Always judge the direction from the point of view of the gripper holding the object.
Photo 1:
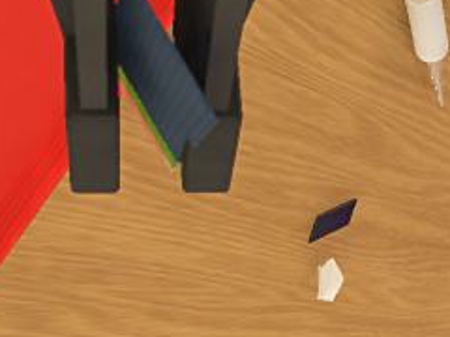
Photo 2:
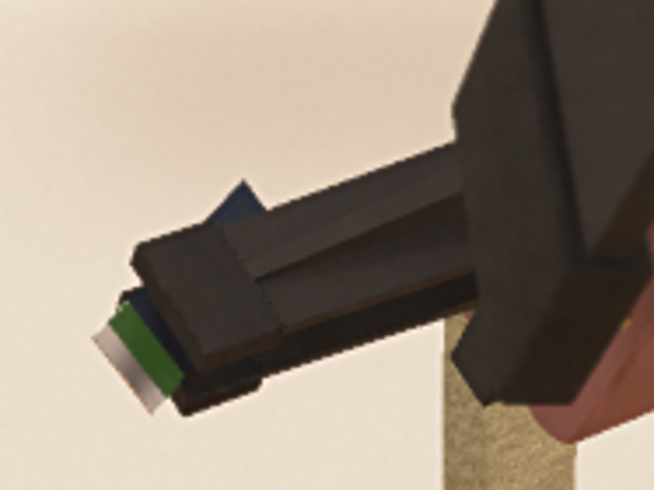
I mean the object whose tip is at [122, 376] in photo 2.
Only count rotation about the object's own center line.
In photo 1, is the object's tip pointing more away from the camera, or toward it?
Away
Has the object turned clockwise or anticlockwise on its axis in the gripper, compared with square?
Anticlockwise
